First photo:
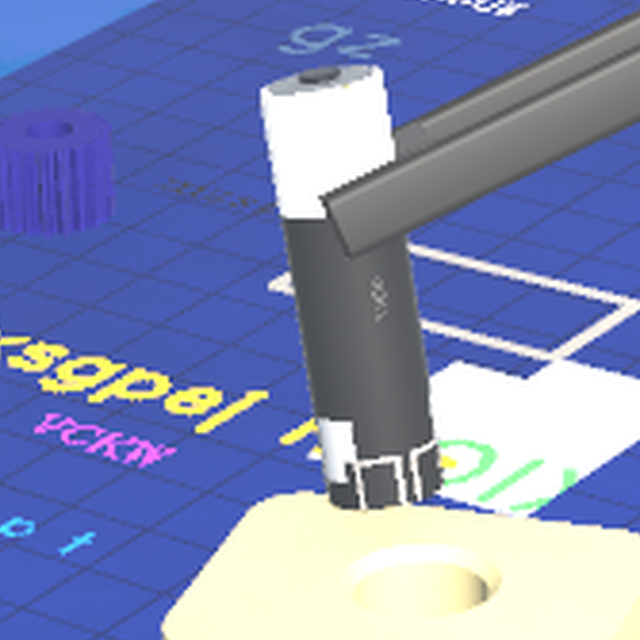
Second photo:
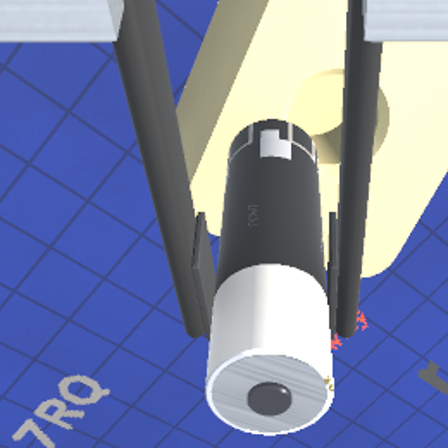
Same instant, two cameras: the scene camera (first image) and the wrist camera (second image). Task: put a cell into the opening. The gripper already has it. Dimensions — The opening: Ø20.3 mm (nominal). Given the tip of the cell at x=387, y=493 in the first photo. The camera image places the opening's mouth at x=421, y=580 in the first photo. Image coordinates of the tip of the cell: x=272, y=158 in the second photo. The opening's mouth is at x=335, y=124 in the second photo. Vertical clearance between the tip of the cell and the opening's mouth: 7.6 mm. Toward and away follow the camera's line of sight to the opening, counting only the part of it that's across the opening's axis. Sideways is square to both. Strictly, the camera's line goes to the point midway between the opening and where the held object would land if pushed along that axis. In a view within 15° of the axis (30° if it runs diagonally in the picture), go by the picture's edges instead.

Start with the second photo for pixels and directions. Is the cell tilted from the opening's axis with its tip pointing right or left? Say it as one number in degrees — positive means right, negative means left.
13
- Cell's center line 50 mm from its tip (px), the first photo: x=335, y=177
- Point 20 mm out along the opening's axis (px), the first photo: x=419, y=462
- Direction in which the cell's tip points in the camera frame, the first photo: [0.19, 0.92, 0.33]
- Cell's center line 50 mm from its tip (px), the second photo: x=270, y=324
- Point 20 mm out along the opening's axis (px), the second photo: x=361, y=163
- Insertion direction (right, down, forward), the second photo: [-0.23, -0.57, 0.79]
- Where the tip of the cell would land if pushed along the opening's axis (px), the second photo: x=266, y=144
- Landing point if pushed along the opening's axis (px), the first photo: x=388, y=537
